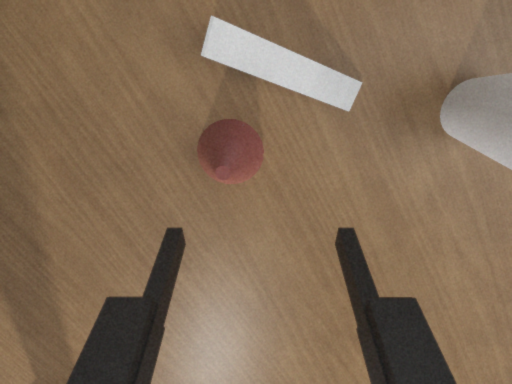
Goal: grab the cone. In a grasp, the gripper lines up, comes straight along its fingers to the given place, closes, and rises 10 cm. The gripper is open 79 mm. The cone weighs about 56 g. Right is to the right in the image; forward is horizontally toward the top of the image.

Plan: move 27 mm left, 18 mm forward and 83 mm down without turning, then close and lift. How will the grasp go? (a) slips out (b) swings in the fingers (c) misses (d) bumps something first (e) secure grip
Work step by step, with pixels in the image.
Open fingertips: (172, 158) and (276, 158)
Their height above the table: 37 mm
Way in: clear.
The fingers overlap it by 22 mm from their tips.
Width at the pads: 27 mm
Once gripped, the pads press on it about 25° from head-on.
Weight: about 56 g
Center of mass: (228, 158)
The pads can hold that.
Answer: e
